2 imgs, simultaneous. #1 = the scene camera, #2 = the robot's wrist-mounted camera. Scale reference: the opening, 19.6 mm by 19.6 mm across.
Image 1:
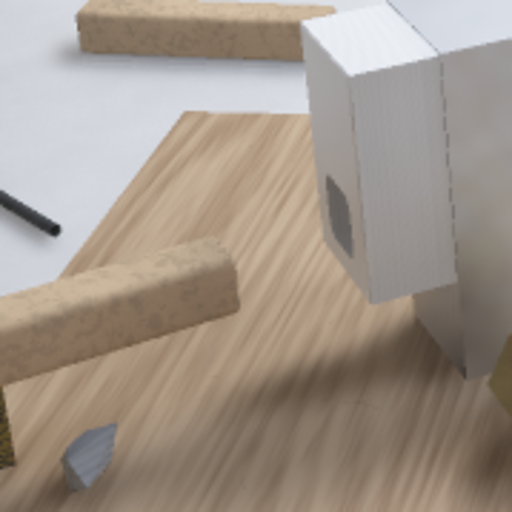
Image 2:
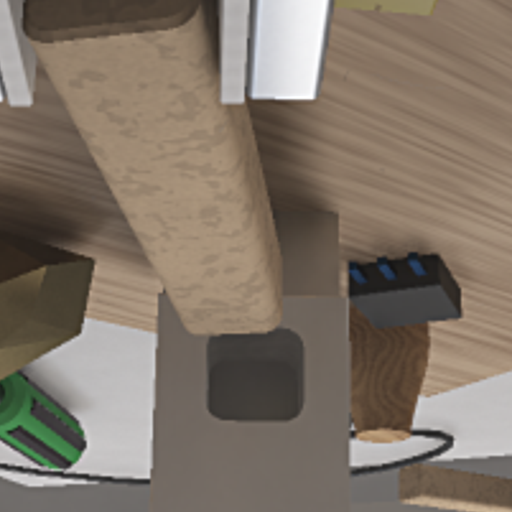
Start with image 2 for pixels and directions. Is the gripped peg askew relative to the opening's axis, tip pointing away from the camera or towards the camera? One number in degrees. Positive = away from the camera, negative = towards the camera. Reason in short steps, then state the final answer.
Tip at (232, 287)
50 mm back along its center line: (183, 154)
If it were straight, that would be at (232, 143)
The difference has a component of 10.6 px towards the camera
At about 6.7 px/mm, that's 10.6 / 6.7 = 1.6 mm
Its rear end leans asin(1.6 / 50) = 2° that way, so its tip points away from the camera
Answer: 2

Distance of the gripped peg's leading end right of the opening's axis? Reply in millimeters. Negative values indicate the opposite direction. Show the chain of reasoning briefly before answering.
Tip at (232, 287), opening at (255, 373)
Gap along the axis ≈ 32.3 mm
Pushed straight in, it lands at (231, 347)
Its miss has a component of 24.2 px left
Scale that way ≈ 4.99 px/mm
Offset = 24.2 / 4.99 = 4.8 mm
Answer: -4.8

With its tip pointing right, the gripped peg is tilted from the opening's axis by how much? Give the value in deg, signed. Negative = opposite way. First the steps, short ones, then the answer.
Tip at (232, 287)
50 mm back along its center line: (183, 154)
If it were straight, that would be at (232, 143)
The difference has a component of 48.1 px left
At about 7.75 px/mm, that's 48.1 / 7.75 = 6.2 mm
Its rear end leans asin(6.2 / 50) = 7° that way, so its tip points right
Answer: 7

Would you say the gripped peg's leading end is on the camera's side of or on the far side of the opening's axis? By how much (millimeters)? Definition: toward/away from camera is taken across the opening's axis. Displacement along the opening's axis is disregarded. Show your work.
Image 2: tip at (232, 287), opening at (255, 373)
Image 1: tip at (226, 273), opening at (339, 216)
Let g be the gap along the axis, d the offset away from image 2's camera, and s the offset to the right in image 2
s ≈ -4.9 mm
In image 2 it looks 14.5 mm out along the axis: 0.3 g + 0.95 d + 0.04 s = 14.5
In image 1 it looks 31.0 mm out along the axis: 0.97 g + 0.12 d + 0.21 s = 31.0
Solving: g = 32.4 mm, d = 5.2 mm
Answer: Far side, 5.2 mm
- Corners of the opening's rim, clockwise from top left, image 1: (324, 169), (348, 199), (355, 264), (331, 233)
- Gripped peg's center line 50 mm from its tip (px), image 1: (30, 332)
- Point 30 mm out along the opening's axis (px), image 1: (227, 245)
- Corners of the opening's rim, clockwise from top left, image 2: (207, 326), (304, 328), (304, 422), (204, 420)
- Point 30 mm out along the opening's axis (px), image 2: (259, 321)
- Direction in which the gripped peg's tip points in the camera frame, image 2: [0.22, 0.23, 0.95]
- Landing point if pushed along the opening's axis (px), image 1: (347, 241)
